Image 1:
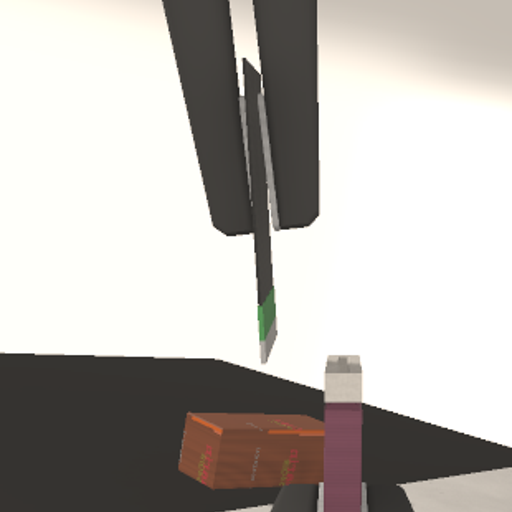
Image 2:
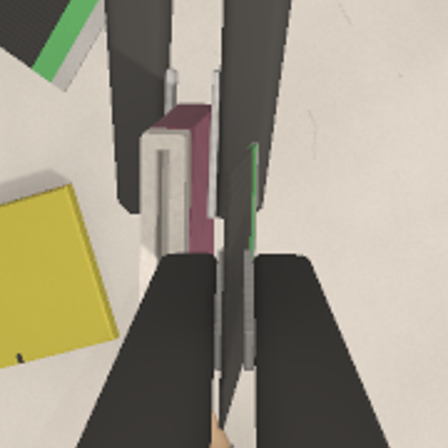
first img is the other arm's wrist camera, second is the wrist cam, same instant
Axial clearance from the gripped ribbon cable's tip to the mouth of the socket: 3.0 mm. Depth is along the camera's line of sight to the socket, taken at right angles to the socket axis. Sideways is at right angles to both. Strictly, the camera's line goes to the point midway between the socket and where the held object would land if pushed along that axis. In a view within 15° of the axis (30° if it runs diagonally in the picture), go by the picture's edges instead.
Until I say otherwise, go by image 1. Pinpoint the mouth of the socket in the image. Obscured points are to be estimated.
(343, 363)

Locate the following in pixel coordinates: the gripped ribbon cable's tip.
(269, 348)

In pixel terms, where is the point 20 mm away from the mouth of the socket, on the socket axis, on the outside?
(344, 257)

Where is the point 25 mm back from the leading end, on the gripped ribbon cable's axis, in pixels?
(261, 213)

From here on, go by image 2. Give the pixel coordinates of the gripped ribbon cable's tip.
(252, 239)

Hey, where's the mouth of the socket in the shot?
(161, 246)

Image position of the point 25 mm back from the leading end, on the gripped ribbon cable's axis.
(240, 265)

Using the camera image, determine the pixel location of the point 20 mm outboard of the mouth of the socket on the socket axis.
(135, 282)

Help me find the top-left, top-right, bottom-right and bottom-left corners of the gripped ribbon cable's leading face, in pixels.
(252, 144), (258, 144), (253, 334), (247, 333)

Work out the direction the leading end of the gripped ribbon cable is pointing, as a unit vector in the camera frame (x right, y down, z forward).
[0.08, -0.01, 1.00]

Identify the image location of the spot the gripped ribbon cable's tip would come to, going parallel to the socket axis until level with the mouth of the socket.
(255, 234)

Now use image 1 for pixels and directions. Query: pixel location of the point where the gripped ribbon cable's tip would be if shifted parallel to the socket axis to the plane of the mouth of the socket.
(269, 364)

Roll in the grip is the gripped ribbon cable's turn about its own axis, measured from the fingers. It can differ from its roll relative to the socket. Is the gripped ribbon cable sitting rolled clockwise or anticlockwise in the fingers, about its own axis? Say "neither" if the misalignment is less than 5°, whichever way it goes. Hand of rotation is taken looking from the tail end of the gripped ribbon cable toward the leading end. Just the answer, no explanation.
neither

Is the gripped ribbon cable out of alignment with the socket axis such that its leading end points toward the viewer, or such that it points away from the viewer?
away

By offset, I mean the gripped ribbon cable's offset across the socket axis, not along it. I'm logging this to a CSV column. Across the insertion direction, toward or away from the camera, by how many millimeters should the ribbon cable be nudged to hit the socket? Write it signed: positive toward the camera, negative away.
-2

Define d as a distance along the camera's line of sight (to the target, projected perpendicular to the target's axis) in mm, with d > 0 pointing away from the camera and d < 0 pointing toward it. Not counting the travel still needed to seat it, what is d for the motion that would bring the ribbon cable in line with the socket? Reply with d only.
2

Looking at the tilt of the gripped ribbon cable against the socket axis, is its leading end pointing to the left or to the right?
right

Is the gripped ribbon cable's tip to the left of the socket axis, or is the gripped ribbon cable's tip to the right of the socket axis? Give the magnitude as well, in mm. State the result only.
14 mm left

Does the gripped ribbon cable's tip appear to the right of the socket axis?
no
